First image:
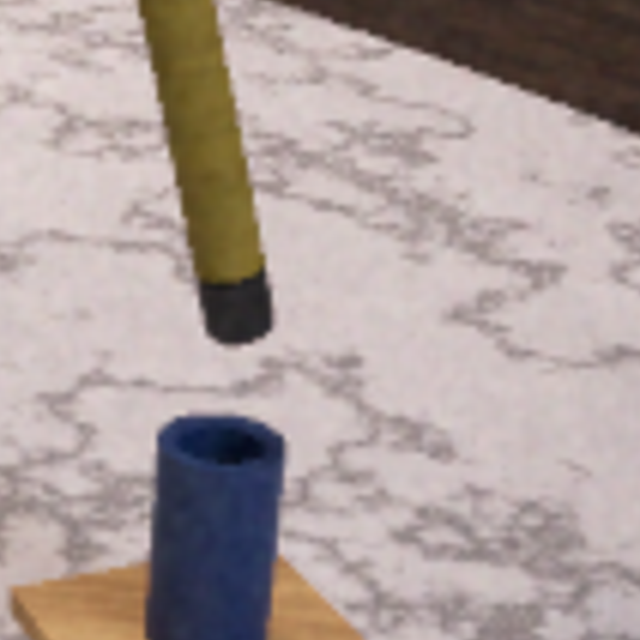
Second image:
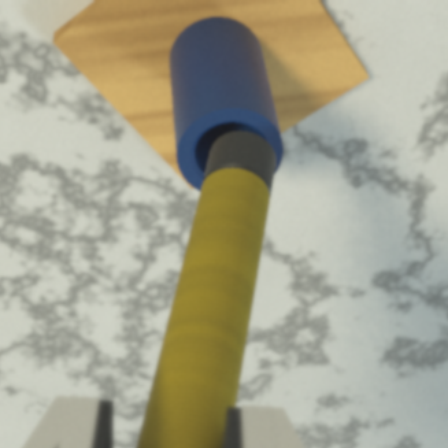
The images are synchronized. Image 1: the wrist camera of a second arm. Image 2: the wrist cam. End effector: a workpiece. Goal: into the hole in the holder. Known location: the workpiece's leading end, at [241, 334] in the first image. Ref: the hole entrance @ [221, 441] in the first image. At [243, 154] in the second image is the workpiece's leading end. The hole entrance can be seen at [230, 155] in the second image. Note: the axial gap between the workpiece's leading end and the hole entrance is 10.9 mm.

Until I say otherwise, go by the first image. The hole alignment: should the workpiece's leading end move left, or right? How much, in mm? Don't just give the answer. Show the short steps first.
Leading end at [241, 334], hole at [221, 441]
Gap along the axis ≈ 10.9 mm
Pushed straight in, it lands at [236, 415]
Its miss has a component of 12.6 px right
Scale that way ≈ 8.11 px/mm
Offset = 12.6 / 8.11 = 1.6 mm
So: Left, 1.6 mm
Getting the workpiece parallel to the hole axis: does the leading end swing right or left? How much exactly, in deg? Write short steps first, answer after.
Leading end at [241, 334]
30 mm back along its center line: [196, 99]
If it were straight, that would be at [254, 97]
The difference has a component of 57.8 px left
At about 8.57 px/mm, that's 57.8 / 8.57 = 6.7 mm
Its tail end leans asin(6.7 / 30) = 13° that way, so its leading end points right
So: Left, 13 deg
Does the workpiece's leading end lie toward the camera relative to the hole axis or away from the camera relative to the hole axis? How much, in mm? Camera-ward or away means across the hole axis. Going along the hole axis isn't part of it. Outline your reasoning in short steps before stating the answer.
The first image: leading end at [241, 334], hole at [221, 441]
The second image: leading end at [243, 154], hole at [230, 155]
Let g be the gap along the axis, d the offset away from the first image's camera, and s the offset to the right in the first image
s ≈ 1.6 mm
In the first image it looks 13.1 mm out along the axis: 0.9 g + 0.44 d = 13.1
In the second image it looks 0.3 mm out along the axis: 0.58 g - 0.81 d + 0.03 s = 0.3
Solving: g = 10.9 mm, d = 7.5 mm
So: Away, 7.5 mm
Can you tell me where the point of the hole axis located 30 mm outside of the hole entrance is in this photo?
[236, 206]
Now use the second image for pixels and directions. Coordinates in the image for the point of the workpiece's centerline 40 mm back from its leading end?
[195, 389]
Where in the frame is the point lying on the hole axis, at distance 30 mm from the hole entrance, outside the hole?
[251, 296]
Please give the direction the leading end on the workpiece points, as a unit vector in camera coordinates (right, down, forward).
[0.16, -0.74, 0.66]
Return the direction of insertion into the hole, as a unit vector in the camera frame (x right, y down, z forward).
[-0.07, -0.72, 0.69]
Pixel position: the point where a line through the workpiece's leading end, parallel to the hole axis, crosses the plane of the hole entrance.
[236, 109]
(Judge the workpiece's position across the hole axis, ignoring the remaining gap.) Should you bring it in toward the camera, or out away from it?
Out away from it
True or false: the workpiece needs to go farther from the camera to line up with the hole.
True
